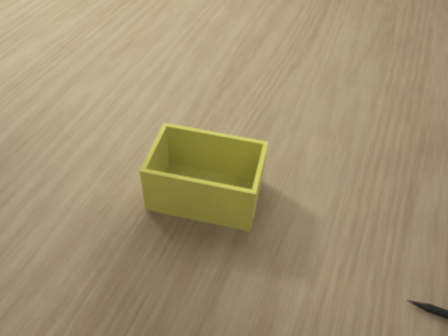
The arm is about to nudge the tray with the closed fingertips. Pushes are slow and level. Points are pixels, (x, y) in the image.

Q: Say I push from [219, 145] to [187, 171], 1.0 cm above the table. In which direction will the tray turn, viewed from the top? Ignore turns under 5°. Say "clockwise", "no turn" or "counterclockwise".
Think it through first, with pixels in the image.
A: In the image, it goes mostly left.
The center of mass is at [206, 179]. Projected to the push's height, it's at [206, 188].
The push's line passes above the center of mass.
Pushing left, above the center of mass, turns it counterclockwise.
Answer: counterclockwise
